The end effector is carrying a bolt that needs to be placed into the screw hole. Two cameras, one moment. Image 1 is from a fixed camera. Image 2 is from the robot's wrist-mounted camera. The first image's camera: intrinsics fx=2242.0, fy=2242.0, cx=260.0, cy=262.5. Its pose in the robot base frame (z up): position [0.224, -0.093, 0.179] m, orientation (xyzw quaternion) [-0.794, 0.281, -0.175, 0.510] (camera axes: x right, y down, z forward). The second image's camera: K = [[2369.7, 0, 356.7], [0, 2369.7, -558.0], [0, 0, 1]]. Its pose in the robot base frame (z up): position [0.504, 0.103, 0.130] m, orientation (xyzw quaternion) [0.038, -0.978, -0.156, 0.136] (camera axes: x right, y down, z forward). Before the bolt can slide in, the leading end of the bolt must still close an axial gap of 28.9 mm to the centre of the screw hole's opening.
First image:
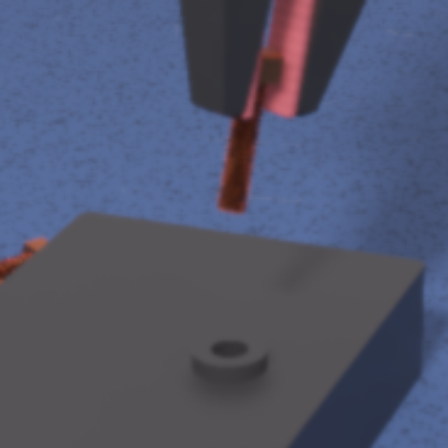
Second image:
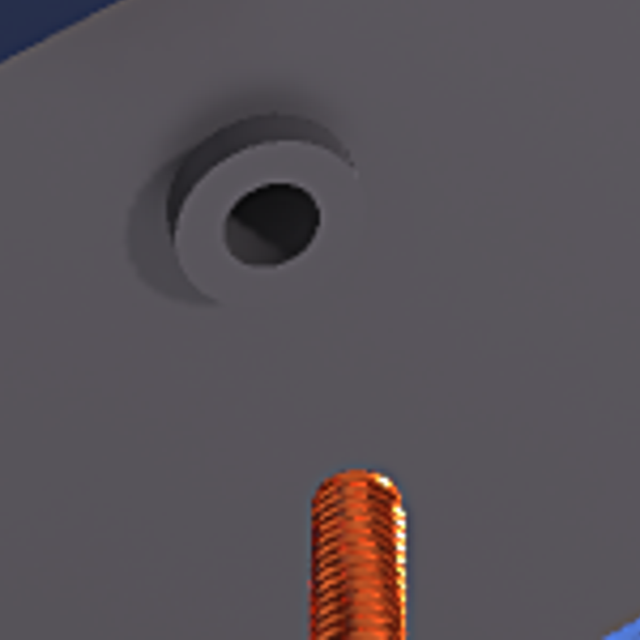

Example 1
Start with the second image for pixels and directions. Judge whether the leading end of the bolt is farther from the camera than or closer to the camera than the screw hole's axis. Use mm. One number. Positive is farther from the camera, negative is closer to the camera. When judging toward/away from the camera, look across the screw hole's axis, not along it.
-0.3

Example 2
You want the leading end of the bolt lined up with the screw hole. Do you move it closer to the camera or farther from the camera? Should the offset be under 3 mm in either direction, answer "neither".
neither

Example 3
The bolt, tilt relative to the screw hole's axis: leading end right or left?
right

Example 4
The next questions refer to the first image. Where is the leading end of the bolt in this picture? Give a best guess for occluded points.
[231, 210]

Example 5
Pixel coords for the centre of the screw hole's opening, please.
[229, 349]

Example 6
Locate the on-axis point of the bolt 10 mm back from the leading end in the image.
[239, 158]

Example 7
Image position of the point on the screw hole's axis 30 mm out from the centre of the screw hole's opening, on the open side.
[227, 205]

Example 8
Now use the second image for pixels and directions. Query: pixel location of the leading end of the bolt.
[357, 503]

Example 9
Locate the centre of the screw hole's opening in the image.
[271, 225]

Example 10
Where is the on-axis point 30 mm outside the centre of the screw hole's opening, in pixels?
[375, 514]

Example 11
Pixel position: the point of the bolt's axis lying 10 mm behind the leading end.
[357, 628]

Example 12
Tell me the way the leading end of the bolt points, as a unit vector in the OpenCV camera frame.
[0.00, -0.33, 0.94]

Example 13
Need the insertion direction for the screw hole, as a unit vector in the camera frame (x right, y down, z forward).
[-0.25, -0.31, 0.91]

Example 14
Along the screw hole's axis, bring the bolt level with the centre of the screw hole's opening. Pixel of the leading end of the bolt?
[259, 226]

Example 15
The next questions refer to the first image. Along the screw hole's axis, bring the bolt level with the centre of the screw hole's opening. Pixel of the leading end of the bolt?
[233, 347]
